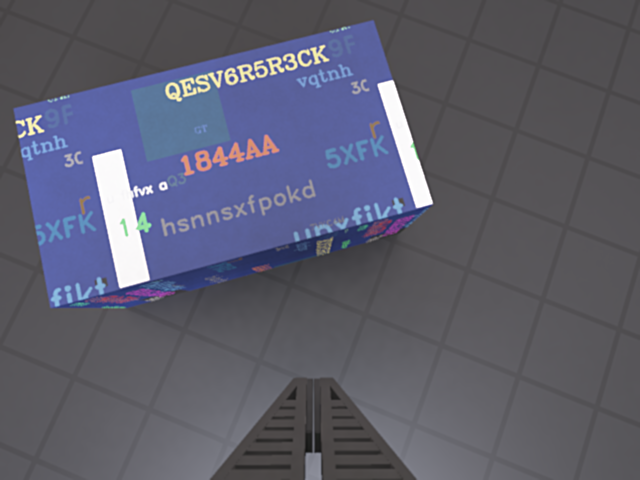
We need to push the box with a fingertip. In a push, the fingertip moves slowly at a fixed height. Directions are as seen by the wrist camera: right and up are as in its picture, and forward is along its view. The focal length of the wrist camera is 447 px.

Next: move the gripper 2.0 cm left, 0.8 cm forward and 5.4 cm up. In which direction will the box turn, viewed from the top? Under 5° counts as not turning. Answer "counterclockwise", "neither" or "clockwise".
neither

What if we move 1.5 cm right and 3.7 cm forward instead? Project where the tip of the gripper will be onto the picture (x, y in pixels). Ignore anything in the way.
(355, 353)

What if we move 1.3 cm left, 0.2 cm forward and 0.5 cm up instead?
(268, 367)

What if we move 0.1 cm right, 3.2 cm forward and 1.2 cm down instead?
(318, 392)

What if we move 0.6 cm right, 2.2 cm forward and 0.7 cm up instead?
(333, 343)
